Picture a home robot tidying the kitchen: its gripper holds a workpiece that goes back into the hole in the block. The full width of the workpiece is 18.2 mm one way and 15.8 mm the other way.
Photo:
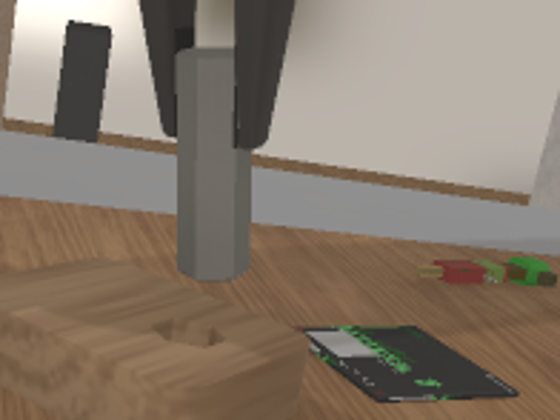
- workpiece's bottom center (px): [213, 272]
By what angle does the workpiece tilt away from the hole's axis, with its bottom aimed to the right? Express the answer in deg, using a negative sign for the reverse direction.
9
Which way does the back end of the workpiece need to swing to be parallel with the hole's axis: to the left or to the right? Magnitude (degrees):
9 degrees right
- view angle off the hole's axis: 70 degrees
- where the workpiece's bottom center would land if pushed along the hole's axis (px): [205, 314]
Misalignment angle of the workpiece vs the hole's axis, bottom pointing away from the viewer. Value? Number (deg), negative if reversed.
2
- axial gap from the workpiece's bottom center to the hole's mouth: 11 mm
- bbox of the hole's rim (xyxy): [152, 319, 225, 347]
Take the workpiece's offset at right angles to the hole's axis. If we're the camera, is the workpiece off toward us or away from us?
away from us
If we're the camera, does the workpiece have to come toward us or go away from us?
toward us
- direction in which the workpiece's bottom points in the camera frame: [0.00, 0.95, 0.33]
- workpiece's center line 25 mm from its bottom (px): [214, 174]
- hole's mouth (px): [188, 332]
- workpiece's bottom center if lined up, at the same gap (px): [196, 288]
